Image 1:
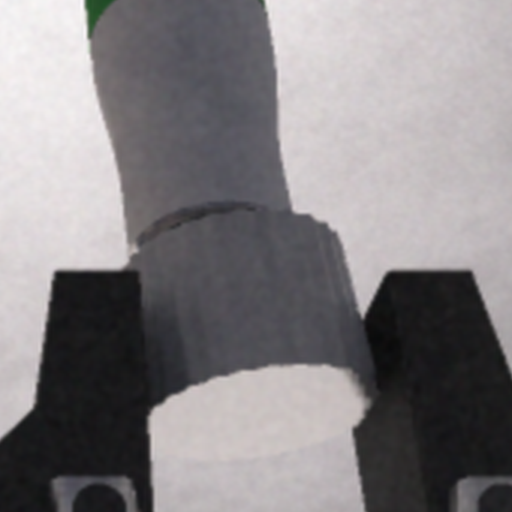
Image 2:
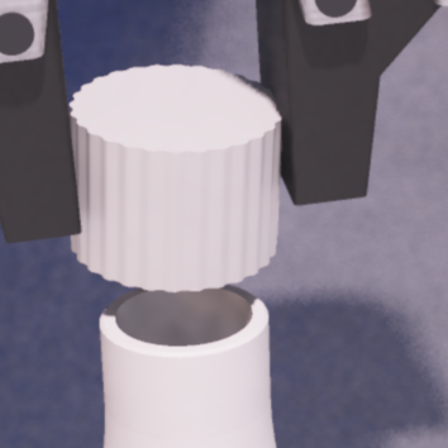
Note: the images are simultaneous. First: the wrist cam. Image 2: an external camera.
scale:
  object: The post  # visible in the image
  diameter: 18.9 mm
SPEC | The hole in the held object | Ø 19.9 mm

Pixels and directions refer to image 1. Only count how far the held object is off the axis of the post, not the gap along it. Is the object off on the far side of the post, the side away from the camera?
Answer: No
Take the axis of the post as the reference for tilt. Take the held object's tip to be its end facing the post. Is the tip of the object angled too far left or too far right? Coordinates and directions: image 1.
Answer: Too far left
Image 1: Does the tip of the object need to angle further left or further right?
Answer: Further right
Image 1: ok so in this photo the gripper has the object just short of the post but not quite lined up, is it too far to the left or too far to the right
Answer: too far to the right
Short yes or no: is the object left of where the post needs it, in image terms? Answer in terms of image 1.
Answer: No
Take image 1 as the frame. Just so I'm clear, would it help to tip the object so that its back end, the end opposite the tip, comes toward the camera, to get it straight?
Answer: Yes
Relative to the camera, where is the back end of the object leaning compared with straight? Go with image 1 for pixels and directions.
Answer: Away from the camera
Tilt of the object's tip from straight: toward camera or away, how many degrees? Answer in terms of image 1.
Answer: Toward, 5°
